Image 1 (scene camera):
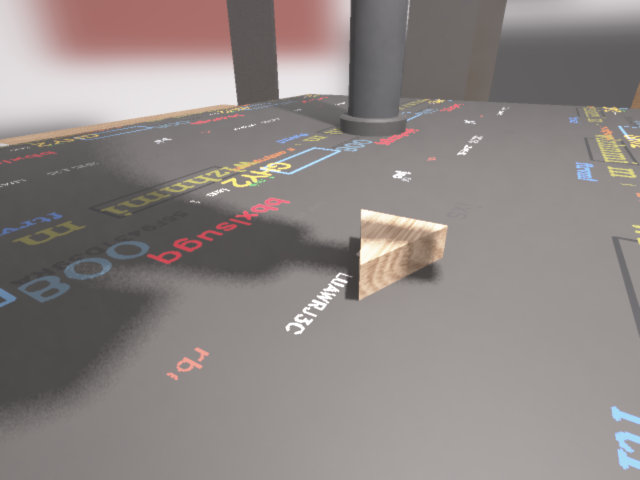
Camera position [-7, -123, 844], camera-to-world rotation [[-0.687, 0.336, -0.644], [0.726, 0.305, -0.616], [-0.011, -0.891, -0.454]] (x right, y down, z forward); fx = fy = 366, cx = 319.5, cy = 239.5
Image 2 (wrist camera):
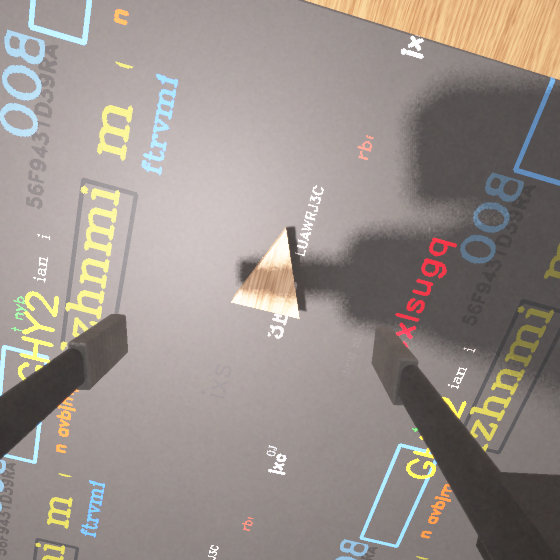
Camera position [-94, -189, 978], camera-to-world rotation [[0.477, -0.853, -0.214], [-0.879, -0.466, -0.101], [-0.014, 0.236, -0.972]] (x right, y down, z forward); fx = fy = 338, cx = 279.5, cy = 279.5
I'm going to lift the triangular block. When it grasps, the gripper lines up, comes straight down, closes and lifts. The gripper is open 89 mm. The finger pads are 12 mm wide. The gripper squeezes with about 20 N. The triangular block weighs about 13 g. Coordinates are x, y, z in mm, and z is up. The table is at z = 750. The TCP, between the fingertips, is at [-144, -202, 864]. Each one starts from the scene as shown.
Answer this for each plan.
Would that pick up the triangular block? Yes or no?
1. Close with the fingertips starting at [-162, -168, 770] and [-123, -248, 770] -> No
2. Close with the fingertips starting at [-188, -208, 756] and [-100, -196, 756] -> Yes
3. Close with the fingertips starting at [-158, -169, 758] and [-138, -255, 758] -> Yes
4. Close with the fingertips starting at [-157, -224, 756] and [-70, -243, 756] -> No
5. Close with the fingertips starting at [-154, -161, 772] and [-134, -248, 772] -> No
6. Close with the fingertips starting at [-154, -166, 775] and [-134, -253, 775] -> No
